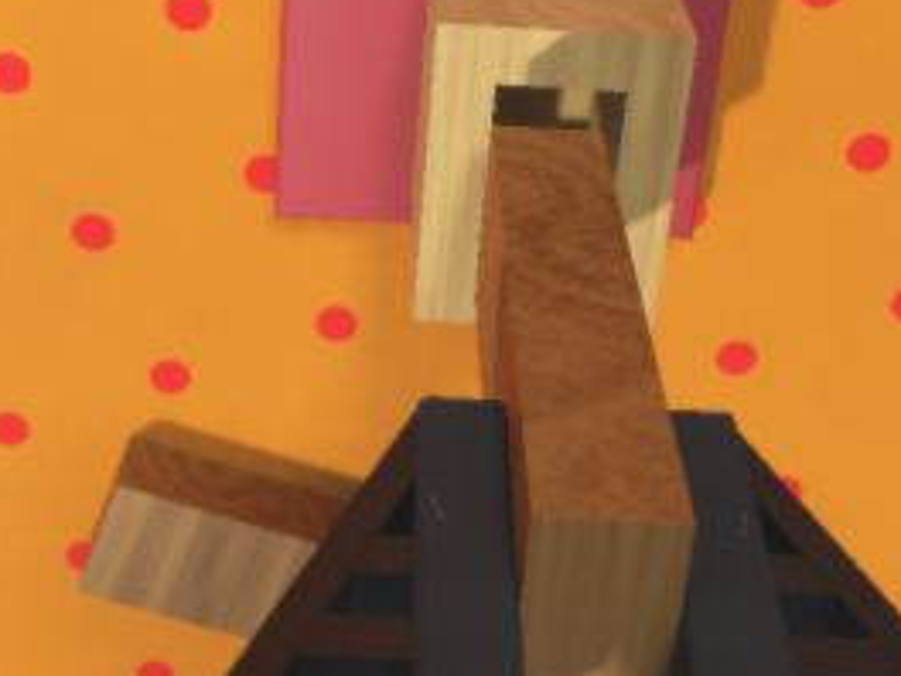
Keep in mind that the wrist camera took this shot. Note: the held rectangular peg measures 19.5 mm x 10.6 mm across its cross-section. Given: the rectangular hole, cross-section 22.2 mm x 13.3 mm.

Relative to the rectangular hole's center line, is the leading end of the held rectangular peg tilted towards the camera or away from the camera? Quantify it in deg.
0°
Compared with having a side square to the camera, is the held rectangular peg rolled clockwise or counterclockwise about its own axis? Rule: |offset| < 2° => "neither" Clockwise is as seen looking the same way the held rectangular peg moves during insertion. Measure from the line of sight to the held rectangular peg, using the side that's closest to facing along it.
clockwise
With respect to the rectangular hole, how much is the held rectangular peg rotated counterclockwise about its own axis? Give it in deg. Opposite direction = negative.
0
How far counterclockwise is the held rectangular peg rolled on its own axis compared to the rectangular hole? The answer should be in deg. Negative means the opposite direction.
0
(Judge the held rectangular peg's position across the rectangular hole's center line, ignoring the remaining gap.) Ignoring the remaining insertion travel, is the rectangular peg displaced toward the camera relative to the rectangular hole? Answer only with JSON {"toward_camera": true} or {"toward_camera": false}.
{"toward_camera": true}
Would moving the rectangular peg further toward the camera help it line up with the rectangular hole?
No
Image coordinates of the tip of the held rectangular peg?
(536, 216)
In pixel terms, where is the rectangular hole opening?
(549, 185)
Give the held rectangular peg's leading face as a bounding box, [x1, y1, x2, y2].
[474, 124, 602, 303]
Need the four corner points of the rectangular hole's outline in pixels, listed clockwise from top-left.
(495, 84), (627, 91), (601, 280), (476, 273)
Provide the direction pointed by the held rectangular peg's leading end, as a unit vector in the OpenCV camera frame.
[-0.01, -0.42, 0.91]
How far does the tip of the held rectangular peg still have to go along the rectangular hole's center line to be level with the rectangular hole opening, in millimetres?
8.1 mm
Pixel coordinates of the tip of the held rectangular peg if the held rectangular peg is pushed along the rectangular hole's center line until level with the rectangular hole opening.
(530, 176)
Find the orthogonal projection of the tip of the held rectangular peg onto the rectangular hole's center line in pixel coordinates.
(556, 225)
